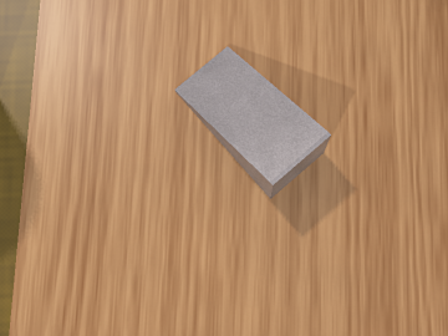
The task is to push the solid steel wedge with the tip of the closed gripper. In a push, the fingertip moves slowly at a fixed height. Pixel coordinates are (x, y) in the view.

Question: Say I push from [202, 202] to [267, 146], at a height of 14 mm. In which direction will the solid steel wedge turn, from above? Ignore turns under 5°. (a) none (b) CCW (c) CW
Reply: b
